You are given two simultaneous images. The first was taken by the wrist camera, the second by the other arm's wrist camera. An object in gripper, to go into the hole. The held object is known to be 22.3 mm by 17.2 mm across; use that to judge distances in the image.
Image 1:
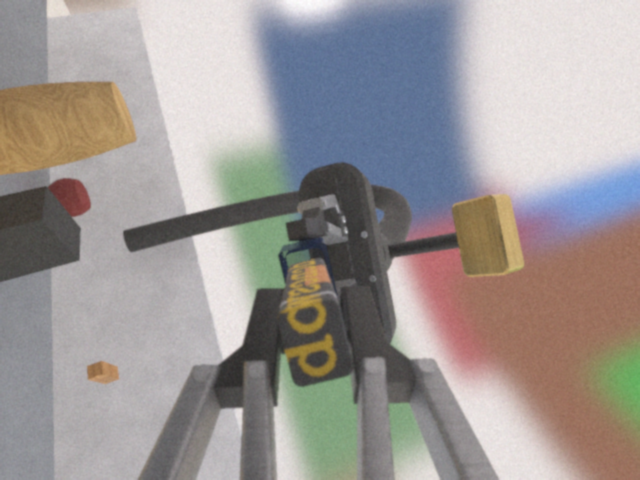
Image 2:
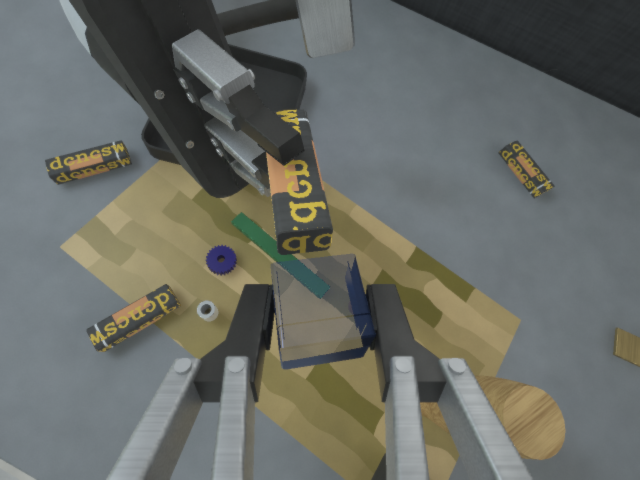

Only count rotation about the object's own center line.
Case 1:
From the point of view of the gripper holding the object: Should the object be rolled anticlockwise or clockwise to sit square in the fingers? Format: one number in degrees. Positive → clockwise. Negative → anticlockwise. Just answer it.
+12
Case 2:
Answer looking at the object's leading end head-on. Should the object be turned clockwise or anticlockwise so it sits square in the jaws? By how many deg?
anticlockwise, 12 degrees
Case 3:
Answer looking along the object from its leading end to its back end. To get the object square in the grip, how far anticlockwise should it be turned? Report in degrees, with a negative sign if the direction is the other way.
+12
